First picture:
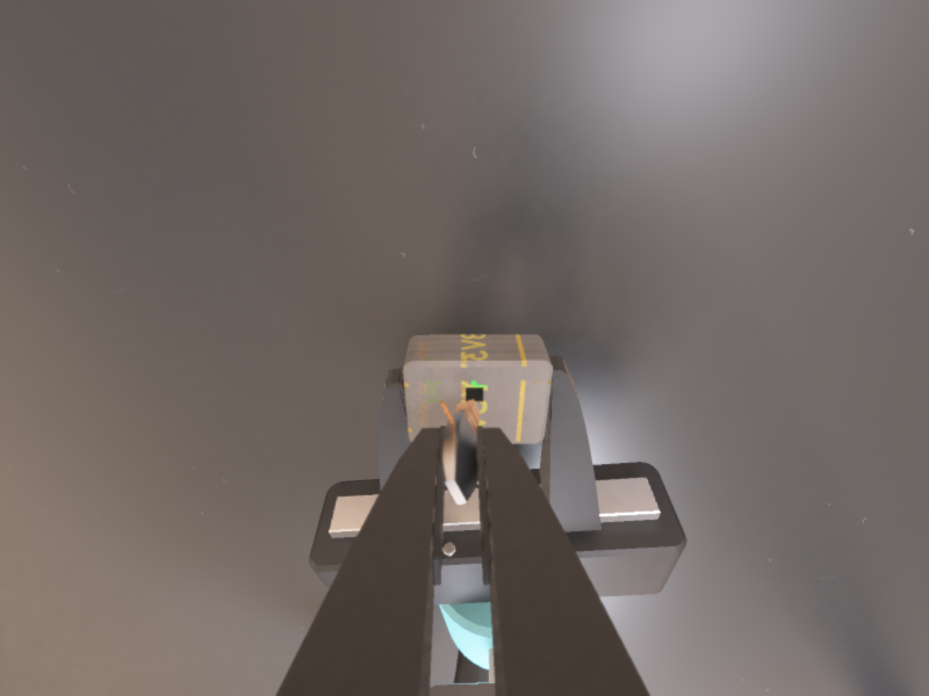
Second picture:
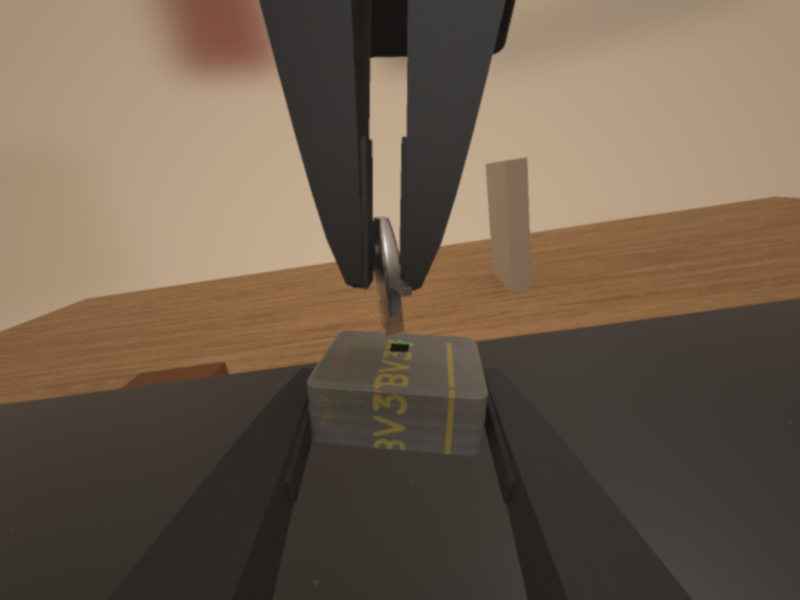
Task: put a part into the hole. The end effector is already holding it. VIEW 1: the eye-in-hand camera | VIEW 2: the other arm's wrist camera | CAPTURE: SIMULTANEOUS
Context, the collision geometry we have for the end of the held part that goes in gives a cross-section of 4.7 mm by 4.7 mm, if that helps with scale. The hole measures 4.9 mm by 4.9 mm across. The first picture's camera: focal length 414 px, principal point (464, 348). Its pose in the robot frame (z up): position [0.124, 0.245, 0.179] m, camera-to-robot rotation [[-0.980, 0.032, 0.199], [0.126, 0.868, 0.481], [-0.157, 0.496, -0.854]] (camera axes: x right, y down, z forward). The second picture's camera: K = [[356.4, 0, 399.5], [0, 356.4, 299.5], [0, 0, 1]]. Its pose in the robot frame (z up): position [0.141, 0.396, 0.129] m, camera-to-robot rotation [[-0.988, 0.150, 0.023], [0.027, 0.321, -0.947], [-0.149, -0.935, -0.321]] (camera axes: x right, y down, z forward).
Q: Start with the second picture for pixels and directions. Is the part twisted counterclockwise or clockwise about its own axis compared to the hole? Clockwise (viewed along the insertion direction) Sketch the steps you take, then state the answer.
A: Across its tip, its midline runs from (384, 332) to (401, 328)
Matched to the hole, that would run from (384, 331) to (402, 330)
So it's rolled about 22° counterclockwise
Answer: Counterclockwise
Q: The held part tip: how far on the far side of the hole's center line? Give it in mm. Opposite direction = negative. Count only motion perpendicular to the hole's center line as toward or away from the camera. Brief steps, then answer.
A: The second picture: tip at (393, 330), hole at (399, 347)
The first picture: tip at (468, 408), hole at (474, 394)
Let g be the gap along the axis, d the offset away from the second picture's camera, and s the offset to the right in the second picture
s ≈ -1.8 mm
In the second picture it looks 4.3 mm out along the axis: 0.89 g + 0.45 d = 4.3
In the first picture it looks 3.5 mm out along the axis: 0.59 g - 0.81 d - 0.04 s = 3.5
Solving: g = 5.1 mm, d = -0.5 mm
Answer: -0.5
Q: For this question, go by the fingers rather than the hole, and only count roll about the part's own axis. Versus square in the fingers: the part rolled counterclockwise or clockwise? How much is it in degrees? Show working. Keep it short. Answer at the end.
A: Across its tip, its midline runs from (384, 332) to (401, 328)
Square in the fingers, that would run from (384, 331) to (402, 330)
So it's rolled about 22° counterclockwise
Answer: 22° counterclockwise
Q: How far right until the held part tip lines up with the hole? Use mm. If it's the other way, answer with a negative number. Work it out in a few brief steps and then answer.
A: Tip at (393, 330), hole at (399, 347)
Gap along the axis ≈ 5.1 mm
Pushed straight in, it lands at (392, 348)
Its miss has a component of 6.8 px left
Scale that way ≈ 3.81 px/mm
Offset = 6.8 / 3.81 = 1.8 mm
Answer: +1.8
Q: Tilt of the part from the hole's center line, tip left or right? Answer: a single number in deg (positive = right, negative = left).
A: +6
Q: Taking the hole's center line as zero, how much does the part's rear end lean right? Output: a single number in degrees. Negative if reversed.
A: -6
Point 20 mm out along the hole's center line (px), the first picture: (477, 445)
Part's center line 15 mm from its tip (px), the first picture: (462, 446)
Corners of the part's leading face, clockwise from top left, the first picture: (457, 403), (473, 399), (480, 412), (464, 417)
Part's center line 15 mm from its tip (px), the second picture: (386, 274)
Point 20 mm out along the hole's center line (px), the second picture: (401, 274)
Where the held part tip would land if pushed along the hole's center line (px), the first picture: (468, 396)
